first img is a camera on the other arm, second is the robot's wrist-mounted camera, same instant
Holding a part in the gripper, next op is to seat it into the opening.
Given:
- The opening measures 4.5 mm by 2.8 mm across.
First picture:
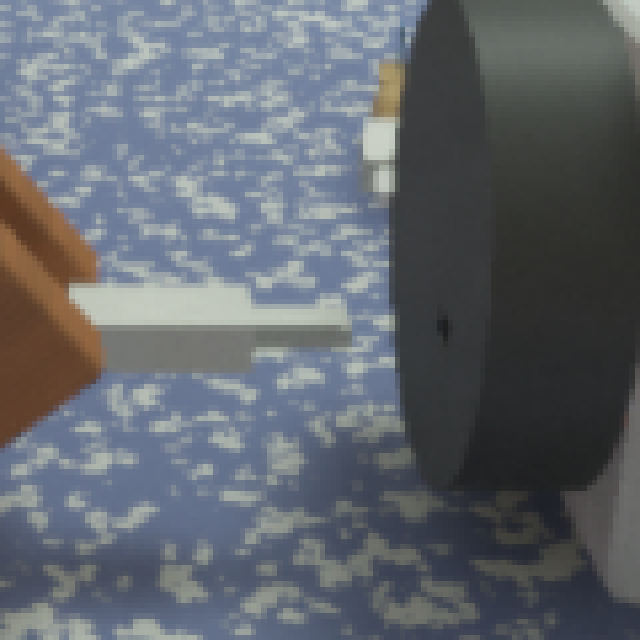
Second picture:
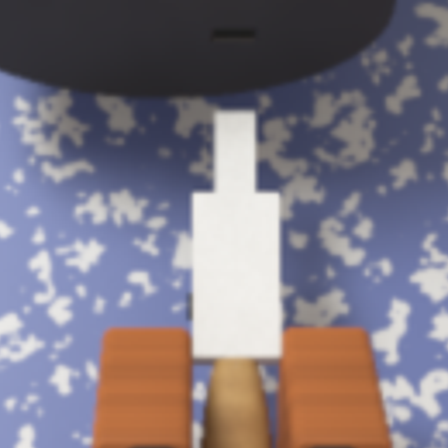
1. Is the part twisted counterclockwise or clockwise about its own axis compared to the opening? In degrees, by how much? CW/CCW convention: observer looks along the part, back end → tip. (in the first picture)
Unclear from this view: somewhere between 12 deg clockwise and 16 deg counterclockwise. I'd look again from closer, or from another side.

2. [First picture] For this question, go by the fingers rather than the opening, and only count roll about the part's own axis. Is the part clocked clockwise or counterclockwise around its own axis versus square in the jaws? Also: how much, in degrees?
Unclear from this view: somewhere between 4 deg clockwise and 25 deg counterclockwise. A closer look or another angle would help.

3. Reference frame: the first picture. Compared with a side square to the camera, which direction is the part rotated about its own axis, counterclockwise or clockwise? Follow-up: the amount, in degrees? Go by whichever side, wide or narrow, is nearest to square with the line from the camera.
Unclear from this view: probably between 37 deg clockwise and 20 deg counterclockwise. I'd look again from closer, or from another side.
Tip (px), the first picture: (348, 328)
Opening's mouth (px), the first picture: (443, 329)
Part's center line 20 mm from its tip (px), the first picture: (140, 327)
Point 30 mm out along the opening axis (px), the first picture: (131, 327)
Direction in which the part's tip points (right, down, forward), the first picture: [1.00, 0.00, -0.04]
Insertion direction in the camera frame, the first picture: [1.00, 0.00, -0.04]
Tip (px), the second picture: (234, 115)
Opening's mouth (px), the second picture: (234, 35)
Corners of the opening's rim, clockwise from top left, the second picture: (213, 30), (255, 30), (254, 40), (213, 40)
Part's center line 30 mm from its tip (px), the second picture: (235, 389)
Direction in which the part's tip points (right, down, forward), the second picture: [0.00, -0.99, 0.17]
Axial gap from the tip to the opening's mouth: 9.1 mm
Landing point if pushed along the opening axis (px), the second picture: (234, 35)
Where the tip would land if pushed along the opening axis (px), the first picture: (443, 329)
